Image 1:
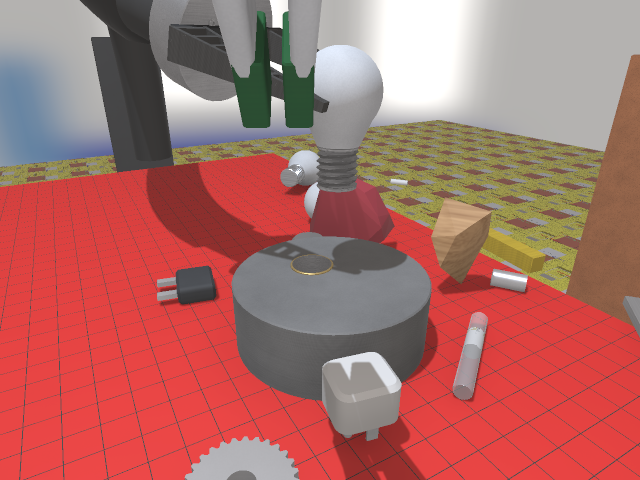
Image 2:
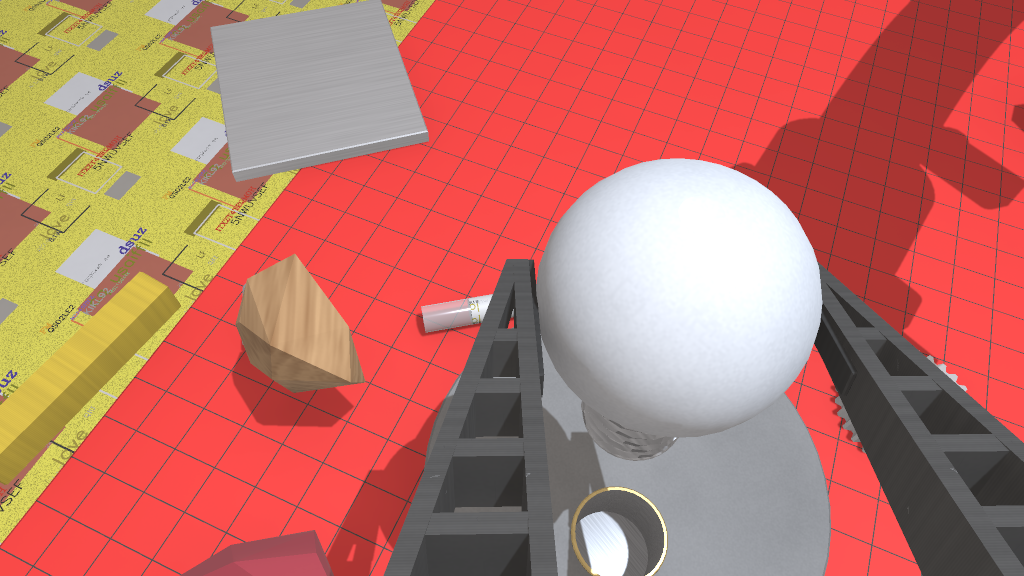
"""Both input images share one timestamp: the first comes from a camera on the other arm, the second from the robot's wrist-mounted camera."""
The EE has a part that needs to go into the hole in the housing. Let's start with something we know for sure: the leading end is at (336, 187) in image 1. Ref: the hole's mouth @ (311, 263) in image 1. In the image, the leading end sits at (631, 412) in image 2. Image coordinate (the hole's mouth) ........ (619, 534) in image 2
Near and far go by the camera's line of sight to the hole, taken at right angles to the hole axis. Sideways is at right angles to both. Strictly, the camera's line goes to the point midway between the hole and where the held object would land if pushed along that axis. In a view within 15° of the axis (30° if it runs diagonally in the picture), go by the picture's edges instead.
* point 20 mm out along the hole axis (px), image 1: (311, 237)
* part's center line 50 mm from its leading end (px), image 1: (339, 103)
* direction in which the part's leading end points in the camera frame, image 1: [-0.01, 0.92, 0.38]
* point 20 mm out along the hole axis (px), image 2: (631, 517)
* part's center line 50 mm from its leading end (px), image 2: (666, 314)
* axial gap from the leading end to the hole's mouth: 56.9 mm
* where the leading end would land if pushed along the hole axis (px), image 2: (600, 481)
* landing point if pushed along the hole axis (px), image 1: (335, 267)

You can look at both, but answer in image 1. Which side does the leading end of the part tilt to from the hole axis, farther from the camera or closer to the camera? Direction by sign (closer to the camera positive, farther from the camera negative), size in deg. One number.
3

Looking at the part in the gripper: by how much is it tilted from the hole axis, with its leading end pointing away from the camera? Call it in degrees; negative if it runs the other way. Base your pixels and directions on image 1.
-3

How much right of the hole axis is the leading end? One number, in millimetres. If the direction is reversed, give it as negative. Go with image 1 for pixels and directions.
15.9

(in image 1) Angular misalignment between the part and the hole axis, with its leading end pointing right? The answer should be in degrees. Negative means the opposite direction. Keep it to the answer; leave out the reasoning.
-1

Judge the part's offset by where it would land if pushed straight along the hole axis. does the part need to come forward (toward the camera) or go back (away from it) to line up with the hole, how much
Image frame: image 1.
back, 5.8 mm

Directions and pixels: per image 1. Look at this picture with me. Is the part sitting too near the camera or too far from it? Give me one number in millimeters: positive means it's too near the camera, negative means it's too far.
+5.8 mm

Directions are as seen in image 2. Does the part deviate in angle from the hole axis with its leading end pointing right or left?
right
